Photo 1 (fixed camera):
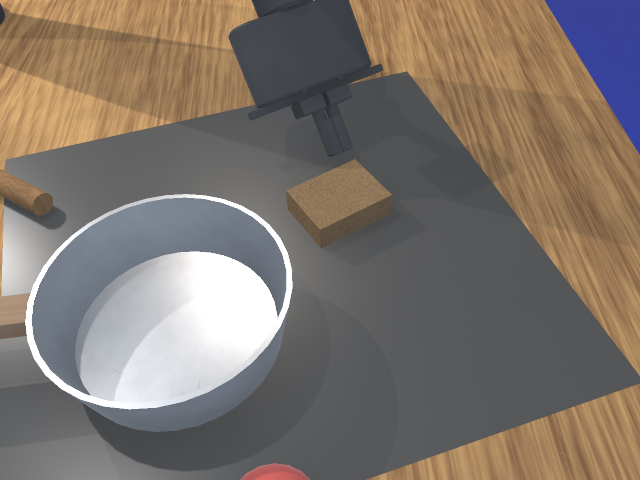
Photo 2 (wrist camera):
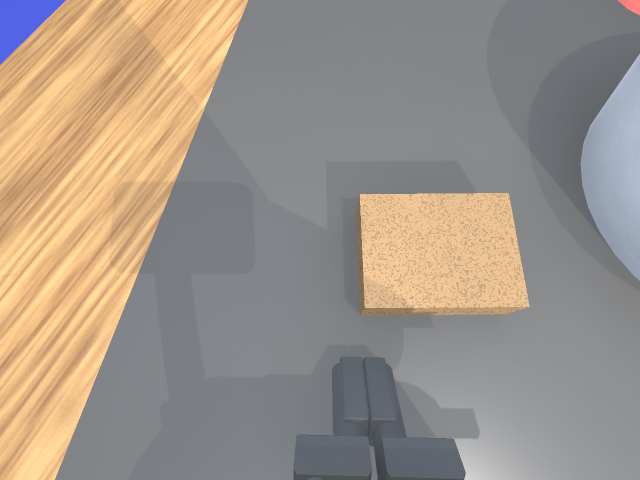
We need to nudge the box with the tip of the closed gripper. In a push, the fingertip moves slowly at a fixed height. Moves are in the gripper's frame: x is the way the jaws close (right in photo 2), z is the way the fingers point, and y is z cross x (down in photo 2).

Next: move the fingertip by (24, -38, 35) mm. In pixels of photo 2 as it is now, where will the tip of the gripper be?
(414, 246)

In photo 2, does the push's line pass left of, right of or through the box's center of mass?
Left of it

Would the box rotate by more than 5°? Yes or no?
Yes
